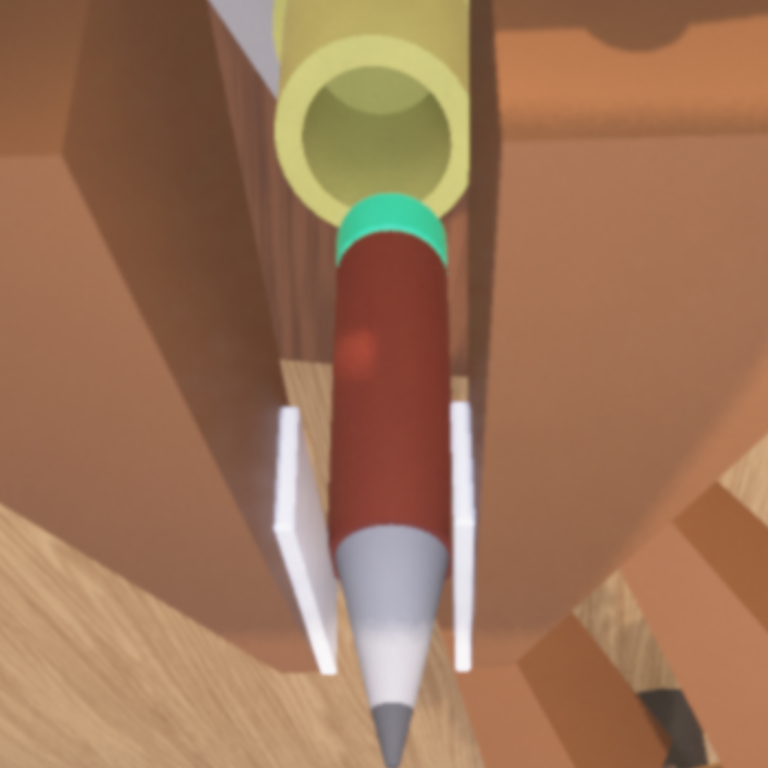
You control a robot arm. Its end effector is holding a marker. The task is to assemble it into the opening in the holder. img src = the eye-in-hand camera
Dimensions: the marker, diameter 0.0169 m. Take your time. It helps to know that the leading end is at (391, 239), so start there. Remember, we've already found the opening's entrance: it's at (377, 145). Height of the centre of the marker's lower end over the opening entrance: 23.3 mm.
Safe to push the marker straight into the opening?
Yes. It's lined up and straight, so push it straight in.
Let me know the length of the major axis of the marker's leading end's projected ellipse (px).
96
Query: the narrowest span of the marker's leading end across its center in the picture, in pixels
85
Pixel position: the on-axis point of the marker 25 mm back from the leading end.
(391, 358)
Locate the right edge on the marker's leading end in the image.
(439, 241)
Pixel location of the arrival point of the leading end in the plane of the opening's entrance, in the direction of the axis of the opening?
(391, 144)
